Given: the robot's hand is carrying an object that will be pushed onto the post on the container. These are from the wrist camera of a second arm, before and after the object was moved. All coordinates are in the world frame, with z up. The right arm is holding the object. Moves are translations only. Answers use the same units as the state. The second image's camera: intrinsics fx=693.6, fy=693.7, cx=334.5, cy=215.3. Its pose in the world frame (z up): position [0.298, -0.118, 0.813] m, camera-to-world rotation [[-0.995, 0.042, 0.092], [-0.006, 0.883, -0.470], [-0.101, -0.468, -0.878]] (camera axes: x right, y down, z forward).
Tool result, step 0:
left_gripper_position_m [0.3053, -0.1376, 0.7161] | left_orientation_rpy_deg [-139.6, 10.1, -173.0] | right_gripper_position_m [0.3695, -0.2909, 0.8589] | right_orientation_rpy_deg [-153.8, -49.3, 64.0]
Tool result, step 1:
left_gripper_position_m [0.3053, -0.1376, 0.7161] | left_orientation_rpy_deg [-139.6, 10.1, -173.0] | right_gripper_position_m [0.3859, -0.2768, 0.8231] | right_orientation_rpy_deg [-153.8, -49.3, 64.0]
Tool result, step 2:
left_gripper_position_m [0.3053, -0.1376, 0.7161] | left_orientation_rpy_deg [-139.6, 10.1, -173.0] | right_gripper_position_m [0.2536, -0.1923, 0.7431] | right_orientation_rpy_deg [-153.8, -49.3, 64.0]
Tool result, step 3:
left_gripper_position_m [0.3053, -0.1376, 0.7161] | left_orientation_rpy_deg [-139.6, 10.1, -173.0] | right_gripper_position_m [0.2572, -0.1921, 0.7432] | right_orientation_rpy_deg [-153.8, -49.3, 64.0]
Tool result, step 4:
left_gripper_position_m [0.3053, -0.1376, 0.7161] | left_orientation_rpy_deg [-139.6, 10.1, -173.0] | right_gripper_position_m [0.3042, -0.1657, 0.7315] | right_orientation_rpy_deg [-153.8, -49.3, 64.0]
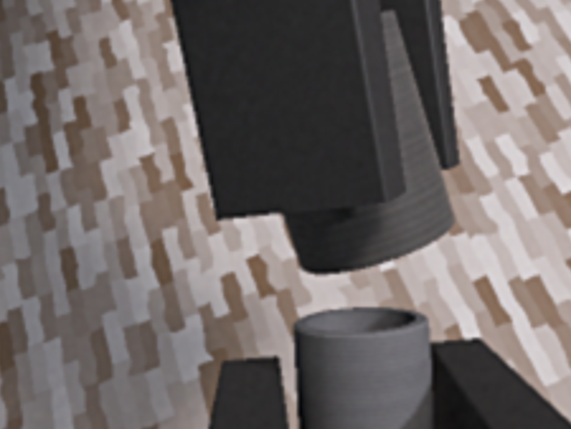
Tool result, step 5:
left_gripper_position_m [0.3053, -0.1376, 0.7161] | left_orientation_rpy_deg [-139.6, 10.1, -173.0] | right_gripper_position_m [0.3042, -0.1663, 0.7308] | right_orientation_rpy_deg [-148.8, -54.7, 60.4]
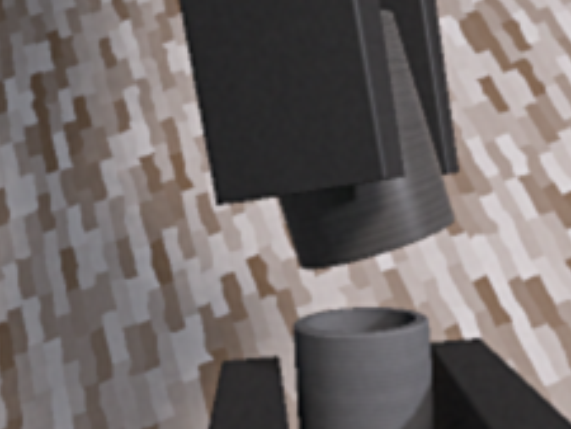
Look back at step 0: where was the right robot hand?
[0.3695, -0.2909, 0.8589]
